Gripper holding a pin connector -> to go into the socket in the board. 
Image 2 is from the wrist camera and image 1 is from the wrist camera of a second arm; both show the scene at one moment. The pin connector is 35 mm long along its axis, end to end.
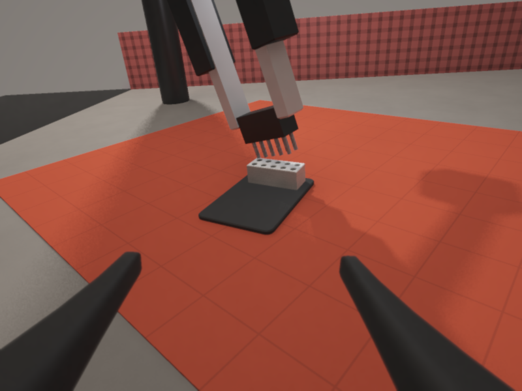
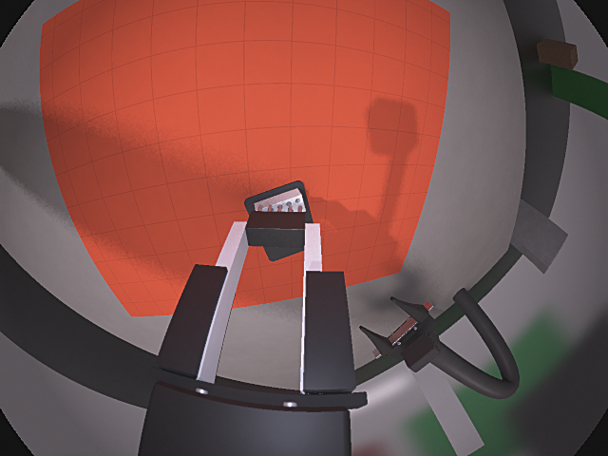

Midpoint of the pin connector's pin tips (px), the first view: (276, 153)
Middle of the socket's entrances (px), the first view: (275, 164)
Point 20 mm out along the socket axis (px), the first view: (274, 138)
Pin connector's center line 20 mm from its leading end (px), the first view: (268, 128)
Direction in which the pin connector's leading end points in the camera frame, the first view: [0.33, 0.89, 0.30]
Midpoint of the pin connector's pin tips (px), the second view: (280, 210)
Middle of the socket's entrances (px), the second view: (281, 211)
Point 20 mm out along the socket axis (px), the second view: (286, 223)
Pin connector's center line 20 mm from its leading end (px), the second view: (277, 225)
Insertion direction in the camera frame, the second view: [-0.27, -0.54, 0.80]
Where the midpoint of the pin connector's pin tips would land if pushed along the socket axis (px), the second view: (279, 207)
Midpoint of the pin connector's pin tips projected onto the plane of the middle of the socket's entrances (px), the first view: (277, 161)
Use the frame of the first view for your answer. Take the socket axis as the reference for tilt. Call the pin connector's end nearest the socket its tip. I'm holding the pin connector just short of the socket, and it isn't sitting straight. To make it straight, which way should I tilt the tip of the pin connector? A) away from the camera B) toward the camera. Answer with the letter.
A
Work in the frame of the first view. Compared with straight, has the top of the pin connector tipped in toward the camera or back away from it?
It has tipped 8 degrees back away from the camera.
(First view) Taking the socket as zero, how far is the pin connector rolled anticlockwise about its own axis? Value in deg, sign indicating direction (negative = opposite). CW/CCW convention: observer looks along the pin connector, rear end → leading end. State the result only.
-14
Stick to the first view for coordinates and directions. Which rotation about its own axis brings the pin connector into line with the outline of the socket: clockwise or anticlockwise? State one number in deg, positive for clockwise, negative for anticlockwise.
-14
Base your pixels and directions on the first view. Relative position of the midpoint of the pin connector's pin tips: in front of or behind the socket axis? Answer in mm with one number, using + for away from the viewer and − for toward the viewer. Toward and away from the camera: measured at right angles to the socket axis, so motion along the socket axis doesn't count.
4.4
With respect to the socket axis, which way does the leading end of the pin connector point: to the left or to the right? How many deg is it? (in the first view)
16° right
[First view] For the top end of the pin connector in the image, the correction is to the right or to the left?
right
